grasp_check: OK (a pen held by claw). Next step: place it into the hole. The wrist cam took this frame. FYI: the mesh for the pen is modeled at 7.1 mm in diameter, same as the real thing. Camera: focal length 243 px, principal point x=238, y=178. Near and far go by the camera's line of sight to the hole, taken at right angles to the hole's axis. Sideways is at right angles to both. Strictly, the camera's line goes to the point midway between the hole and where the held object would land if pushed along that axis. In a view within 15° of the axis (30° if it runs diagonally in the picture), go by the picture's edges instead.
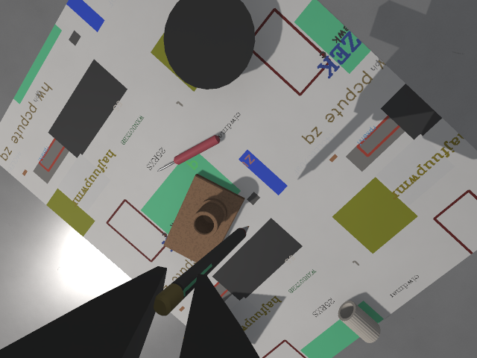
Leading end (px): x=248, y=226
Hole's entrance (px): x=204, y=224
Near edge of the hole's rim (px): x=207, y=216
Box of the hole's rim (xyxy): [194, 215, 213, 234]
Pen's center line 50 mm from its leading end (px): x=218, y=253
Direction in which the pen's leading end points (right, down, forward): [0.34, -0.09, 0.94]
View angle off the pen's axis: 23.8°
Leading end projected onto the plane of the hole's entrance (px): x=249, y=221

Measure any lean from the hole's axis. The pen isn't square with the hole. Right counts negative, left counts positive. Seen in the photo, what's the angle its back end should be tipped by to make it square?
-13.5°

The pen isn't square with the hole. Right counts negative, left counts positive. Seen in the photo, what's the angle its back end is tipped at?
13.5°

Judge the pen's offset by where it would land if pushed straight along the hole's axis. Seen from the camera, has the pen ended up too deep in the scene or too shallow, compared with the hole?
Too shallow

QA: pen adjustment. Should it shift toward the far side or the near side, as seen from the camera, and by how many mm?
Far side, 18.0 mm
